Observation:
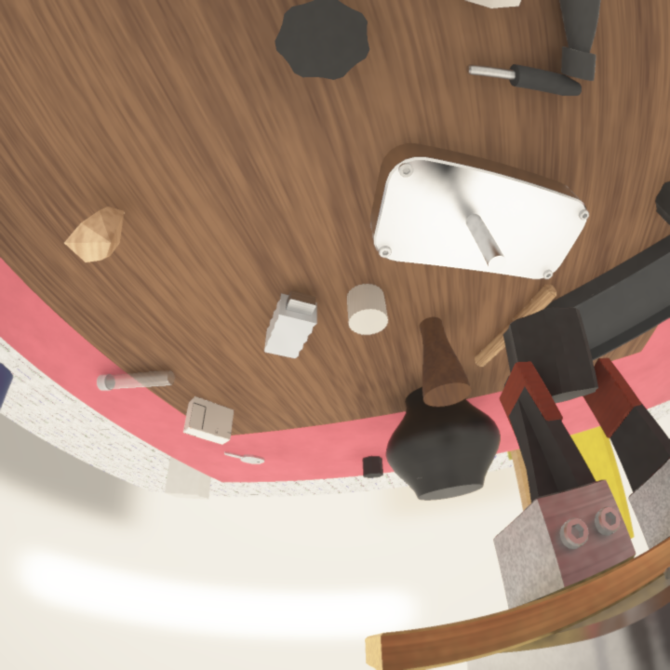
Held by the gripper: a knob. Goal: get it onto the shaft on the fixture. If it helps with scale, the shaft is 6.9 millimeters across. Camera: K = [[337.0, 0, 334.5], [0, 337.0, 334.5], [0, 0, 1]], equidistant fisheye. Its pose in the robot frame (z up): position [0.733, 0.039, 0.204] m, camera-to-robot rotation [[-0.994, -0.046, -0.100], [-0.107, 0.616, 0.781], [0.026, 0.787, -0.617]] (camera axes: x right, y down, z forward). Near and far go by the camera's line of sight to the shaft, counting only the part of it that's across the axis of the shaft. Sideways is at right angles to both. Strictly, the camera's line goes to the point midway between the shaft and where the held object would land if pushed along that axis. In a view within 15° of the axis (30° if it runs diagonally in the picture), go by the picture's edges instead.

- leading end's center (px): [542, 324]
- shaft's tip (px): [497, 263]
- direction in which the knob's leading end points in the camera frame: [-0.04, -0.93, 0.36]
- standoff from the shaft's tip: 26.9 mm
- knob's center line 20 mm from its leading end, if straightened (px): [566, 381]
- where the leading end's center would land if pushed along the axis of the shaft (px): [511, 264]
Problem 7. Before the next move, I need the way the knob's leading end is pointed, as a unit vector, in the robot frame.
[0.04, -0.29, -0.96]
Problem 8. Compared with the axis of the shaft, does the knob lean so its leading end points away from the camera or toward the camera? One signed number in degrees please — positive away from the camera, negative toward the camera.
-13
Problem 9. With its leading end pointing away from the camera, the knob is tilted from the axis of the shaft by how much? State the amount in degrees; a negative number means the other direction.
-13
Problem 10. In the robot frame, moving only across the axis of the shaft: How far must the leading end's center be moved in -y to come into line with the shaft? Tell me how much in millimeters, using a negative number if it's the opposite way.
-0.7
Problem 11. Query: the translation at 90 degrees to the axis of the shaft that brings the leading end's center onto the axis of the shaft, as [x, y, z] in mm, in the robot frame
[5.6, 0.7, 0.0]
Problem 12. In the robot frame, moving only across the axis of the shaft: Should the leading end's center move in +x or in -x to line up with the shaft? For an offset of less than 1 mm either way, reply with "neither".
+x
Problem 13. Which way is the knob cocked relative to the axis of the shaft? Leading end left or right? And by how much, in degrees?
right, 11°
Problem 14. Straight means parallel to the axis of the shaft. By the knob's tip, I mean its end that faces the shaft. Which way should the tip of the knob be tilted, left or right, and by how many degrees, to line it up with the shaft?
Left, 11 degrees
